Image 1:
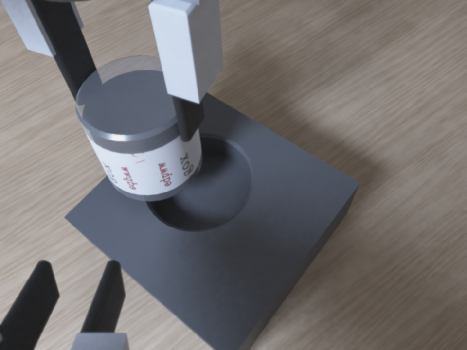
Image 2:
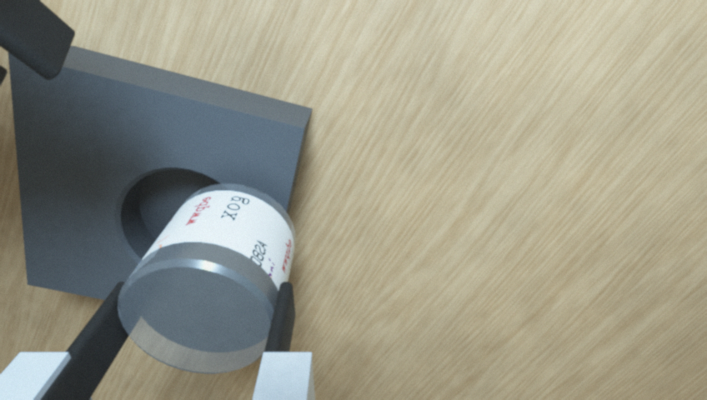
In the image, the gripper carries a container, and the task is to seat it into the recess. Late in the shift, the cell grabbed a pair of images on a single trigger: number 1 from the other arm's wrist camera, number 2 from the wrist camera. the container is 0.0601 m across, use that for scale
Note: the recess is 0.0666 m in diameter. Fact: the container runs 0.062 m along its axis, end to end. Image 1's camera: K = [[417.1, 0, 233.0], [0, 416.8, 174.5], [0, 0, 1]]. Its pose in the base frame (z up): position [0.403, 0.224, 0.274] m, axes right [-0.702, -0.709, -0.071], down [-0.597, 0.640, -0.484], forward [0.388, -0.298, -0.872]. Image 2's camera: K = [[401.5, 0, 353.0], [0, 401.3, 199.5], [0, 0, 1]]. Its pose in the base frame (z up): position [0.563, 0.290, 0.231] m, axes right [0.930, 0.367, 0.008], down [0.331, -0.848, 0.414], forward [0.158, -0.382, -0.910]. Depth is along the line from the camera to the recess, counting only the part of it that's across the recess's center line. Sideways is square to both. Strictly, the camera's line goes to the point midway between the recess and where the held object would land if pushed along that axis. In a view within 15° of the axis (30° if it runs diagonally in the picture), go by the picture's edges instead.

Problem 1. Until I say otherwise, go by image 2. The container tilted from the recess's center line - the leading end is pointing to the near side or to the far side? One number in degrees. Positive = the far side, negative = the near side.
-4
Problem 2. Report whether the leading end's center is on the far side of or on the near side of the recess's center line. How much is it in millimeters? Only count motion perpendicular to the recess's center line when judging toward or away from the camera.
17.8 mm to the near side
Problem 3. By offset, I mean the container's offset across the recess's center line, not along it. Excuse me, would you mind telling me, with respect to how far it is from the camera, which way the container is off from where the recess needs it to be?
Too near the camera
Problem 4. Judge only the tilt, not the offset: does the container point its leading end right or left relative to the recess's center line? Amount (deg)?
3° left
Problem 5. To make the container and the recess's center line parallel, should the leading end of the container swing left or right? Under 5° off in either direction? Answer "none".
none
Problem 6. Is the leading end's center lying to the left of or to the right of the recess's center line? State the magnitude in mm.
23.4 mm right
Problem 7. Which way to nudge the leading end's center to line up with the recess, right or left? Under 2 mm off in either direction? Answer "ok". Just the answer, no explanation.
left
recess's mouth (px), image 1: (198, 179)
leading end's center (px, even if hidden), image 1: (155, 161)
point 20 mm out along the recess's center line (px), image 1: (193, 163)
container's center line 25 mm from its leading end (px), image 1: (147, 137)
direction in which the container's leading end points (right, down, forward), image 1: [0.03, 0.55, 0.83]
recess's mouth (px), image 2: (184, 230)
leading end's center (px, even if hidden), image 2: (237, 233)
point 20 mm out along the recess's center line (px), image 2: (168, 251)
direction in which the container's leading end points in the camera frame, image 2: [0.00, -0.49, 0.87]
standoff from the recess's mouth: 4.8 mm
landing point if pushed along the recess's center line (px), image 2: (240, 229)
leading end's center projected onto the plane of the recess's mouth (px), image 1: (157, 165)
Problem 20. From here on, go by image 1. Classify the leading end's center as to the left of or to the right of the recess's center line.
left
